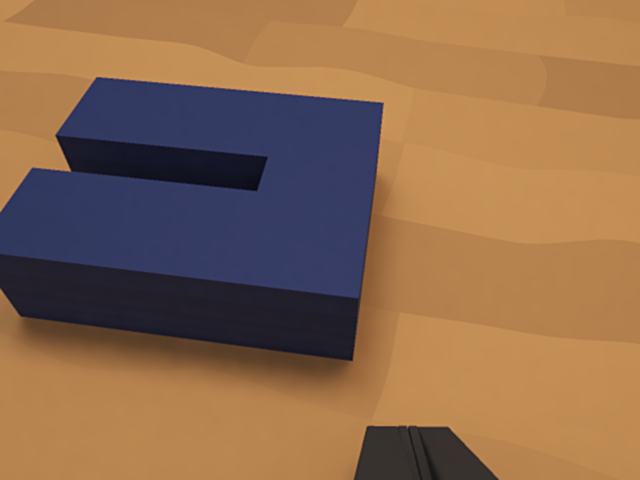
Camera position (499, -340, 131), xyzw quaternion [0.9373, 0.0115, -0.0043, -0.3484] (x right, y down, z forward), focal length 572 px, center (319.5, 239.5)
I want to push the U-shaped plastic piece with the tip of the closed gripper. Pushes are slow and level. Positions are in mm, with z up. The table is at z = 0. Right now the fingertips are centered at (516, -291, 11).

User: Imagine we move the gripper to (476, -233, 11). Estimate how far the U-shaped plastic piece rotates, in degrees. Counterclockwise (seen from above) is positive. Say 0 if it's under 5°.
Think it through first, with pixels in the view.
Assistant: The push goes from (407, 433) to (250, 229).
In the view, it goes mostly up.
The center of mass is at (218, 204). Projected to the push's height, it's at (220, 212).
The push's line passes right of the center of mass.
Pushing up, right of the center of mass, turns it counterclockwise.
Answer: 9
